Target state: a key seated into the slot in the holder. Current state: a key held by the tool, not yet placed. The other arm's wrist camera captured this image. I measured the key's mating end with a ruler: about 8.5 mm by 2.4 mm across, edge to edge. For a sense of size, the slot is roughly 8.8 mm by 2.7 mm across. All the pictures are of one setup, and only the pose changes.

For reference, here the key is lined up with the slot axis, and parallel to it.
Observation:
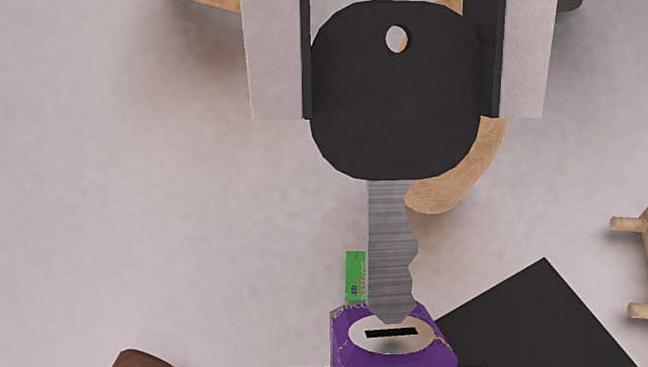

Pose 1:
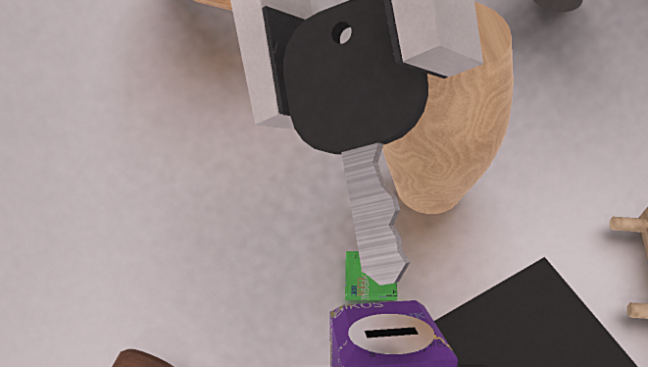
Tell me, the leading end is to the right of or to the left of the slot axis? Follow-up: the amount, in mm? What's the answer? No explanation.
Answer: Left, 0.4 mm
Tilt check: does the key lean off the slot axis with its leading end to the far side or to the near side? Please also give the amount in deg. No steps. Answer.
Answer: Near side, 19°
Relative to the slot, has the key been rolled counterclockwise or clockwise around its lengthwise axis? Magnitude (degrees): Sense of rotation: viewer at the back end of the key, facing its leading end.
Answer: Clockwise, 32°
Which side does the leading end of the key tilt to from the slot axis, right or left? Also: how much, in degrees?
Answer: Right, 11°
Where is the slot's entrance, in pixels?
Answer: [391, 332]
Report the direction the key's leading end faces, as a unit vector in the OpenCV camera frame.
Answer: [0.17, 0.98, -0.10]
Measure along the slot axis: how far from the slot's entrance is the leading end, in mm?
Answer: 7.0 mm

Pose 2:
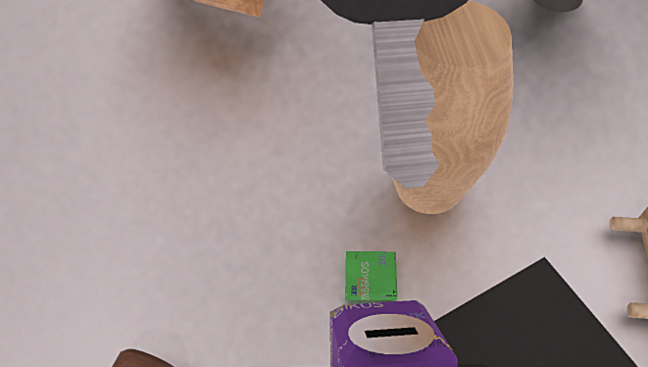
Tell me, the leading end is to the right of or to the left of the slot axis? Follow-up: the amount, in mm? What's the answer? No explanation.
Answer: Right, 3.0 mm
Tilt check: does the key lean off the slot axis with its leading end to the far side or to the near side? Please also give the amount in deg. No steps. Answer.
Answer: Near side, 3°
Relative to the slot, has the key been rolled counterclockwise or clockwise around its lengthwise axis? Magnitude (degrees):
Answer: 0°
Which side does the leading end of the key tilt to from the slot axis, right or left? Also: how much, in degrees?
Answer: Right, 5°
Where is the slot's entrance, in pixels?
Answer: [391, 332]
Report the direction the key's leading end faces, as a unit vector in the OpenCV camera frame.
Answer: [0.08, 0.98, 0.18]
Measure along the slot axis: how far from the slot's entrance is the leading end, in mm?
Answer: 25.8 mm
